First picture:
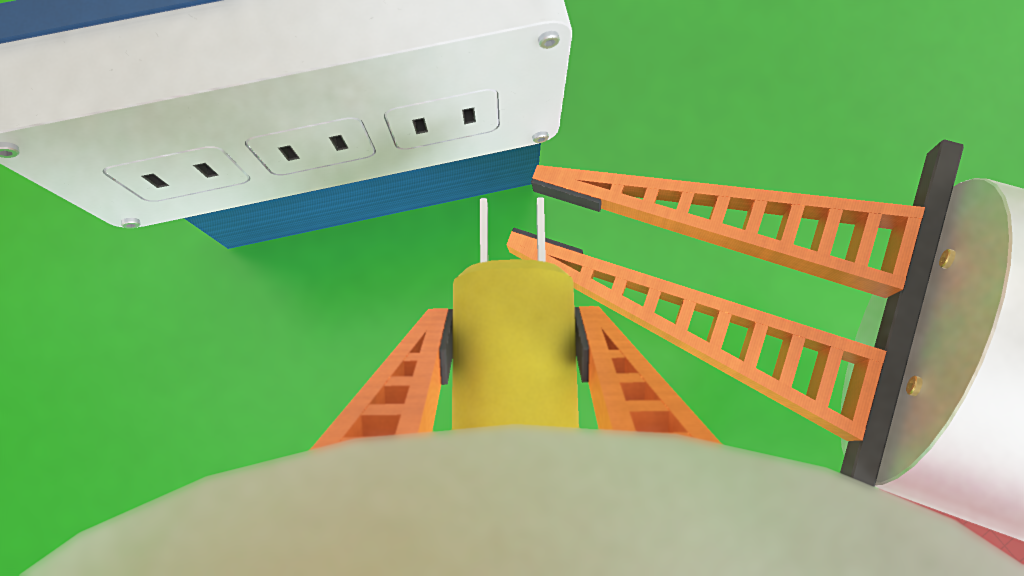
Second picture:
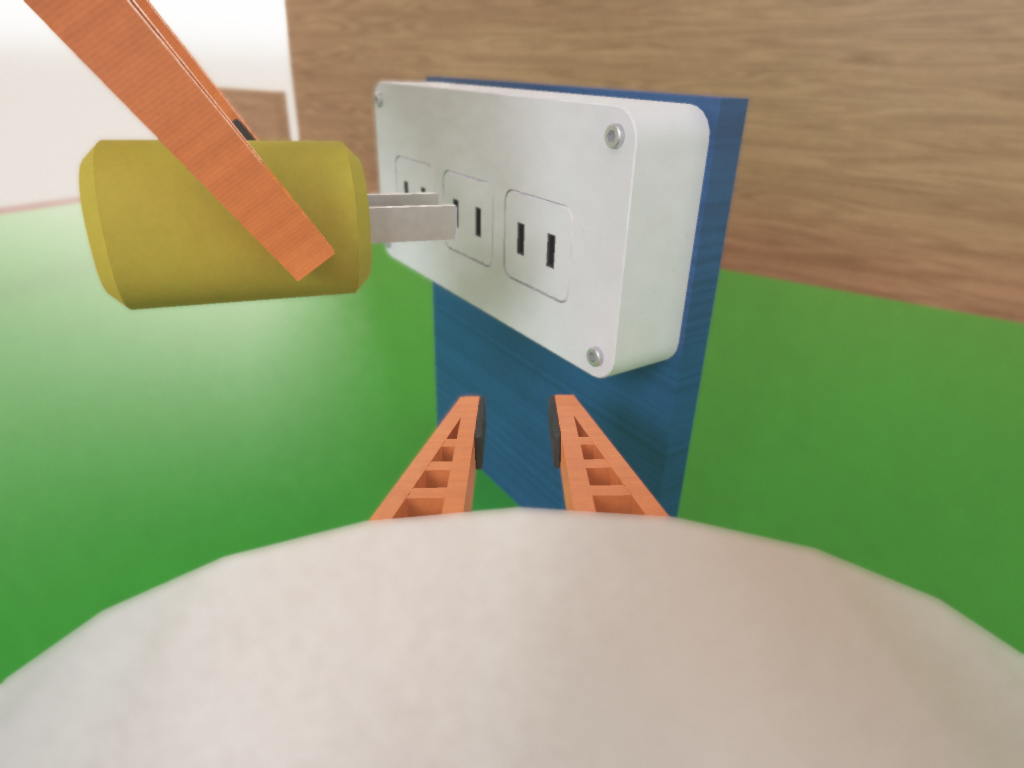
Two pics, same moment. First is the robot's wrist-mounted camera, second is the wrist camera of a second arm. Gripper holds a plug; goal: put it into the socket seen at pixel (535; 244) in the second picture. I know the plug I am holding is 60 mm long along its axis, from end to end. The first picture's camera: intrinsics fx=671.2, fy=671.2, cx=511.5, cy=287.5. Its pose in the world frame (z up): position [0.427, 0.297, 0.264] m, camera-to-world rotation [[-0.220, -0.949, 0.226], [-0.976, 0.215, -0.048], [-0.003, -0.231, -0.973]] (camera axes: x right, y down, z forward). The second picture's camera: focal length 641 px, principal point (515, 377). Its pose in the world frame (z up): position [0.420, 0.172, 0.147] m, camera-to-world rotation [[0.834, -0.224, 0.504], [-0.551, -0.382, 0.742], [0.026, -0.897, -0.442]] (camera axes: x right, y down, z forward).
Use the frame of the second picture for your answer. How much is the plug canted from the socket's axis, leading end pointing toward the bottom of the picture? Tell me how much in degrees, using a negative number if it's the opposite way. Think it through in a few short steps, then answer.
Leading end at (447, 214)
50 mm back along its center line: (165, 224)
If it were straight, that would be at (168, 245)
The difference has a component of 24.0 px toward the top of the picture
At about 6.33 px/mm, that's 24.0 / 6.33 = 3.8 mm
Its back end leans asin(3.8 / 50) = 4° that way, so its leading end points toward the bottom of the picture
Answer: 4
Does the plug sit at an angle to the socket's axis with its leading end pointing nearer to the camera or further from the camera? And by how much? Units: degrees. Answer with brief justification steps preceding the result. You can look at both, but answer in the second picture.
If it were straight, the plug would be seen about 63° from end-on
It's seen about 74° from end-on
Its back end leans 74 - 63 = 11° further from the camera, so its leading end points nearer to the camera
Answer: 11 degrees nearer
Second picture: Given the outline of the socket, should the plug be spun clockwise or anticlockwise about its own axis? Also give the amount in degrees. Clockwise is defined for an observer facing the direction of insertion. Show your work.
Across its leading end, its midline runs from (447, 198) to (447, 230)
Matched to the socket, that would run from (447, 198) to (447, 230)
So it's rolled about 0°
Answer: 0 degrees
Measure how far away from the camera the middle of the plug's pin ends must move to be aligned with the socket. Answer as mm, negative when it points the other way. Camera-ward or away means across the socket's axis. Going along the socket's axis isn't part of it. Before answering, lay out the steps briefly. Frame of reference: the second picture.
The second picture: leading end at (447, 214), socket at (535, 244)
The first picture: leading end at (512, 202), socket at (444, 121)
Let g be the gap along the axis, d the offset away from the second picture's camera, and s the offset downward in the second picture
s ≈ -8.7 mm
In the second picture it looks 16.5 mm out along the axis: 0.83 g + 0.56 d + 0.02 s = 16.5
In the first picture it looks 11.0 mm across the axis (right is positive): -0.96 d + 0.27 s = 11.0
Solving: g = 29.5 mm, d = -13.9 mm
Answer: 13.9
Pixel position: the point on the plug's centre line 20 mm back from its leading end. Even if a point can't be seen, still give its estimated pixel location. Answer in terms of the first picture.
(513, 287)
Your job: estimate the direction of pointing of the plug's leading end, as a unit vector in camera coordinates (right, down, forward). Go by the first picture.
[-0.01, -0.97, 0.25]
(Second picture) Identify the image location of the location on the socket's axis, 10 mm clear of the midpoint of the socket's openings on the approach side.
(500, 250)
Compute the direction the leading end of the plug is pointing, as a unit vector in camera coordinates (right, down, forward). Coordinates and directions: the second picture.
[0.93, -0.12, 0.35]
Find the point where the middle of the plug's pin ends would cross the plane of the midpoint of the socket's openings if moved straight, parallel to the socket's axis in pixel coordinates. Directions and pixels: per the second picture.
(565, 202)
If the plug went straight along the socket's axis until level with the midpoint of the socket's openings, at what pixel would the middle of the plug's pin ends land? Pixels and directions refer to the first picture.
(484, 87)
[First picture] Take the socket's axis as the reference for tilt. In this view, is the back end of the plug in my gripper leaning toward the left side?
Yes
